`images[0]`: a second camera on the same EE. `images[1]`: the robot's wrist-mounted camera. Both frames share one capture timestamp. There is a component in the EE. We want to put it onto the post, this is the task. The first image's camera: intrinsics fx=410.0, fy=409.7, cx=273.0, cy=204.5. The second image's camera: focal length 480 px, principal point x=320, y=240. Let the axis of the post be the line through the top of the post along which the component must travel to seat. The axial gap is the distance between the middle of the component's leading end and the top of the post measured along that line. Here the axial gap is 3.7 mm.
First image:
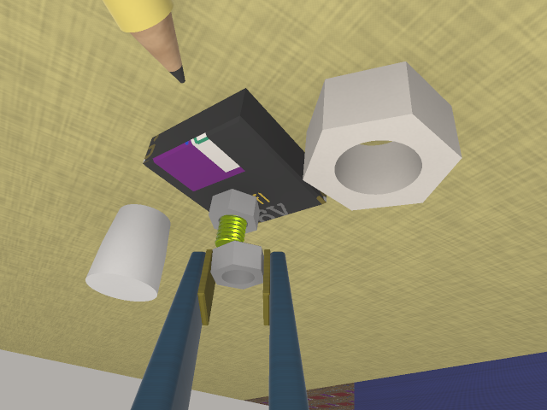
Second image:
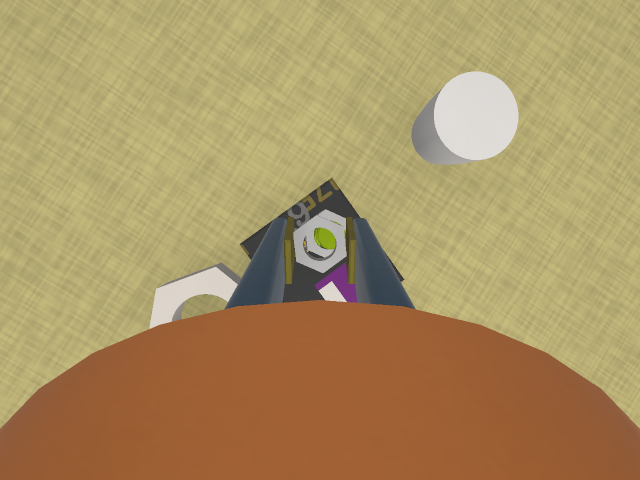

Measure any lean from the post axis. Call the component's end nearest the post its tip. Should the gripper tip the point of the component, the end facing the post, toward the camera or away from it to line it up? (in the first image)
Toward the camera

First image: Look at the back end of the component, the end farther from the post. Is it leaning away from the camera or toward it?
Toward it

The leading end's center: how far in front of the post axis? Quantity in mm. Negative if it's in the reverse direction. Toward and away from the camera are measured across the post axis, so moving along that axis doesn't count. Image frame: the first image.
2.9

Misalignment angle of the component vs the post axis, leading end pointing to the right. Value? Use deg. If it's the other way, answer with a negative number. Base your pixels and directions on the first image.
-5
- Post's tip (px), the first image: x=228, y=246
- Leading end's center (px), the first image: x=239, y=254
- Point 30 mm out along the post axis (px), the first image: x=212, y=333
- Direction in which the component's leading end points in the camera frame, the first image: [0.00, -0.81, 0.59]
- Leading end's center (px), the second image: x=319, y=242
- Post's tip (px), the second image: x=331, y=235
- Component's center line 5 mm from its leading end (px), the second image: x=319, y=243
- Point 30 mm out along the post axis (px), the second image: x=345, y=237
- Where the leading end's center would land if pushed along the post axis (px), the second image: x=318, y=242
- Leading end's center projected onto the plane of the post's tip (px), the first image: x=241, y=244

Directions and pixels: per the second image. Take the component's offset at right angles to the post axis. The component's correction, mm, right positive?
4.4 mm

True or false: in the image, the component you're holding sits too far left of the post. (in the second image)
True
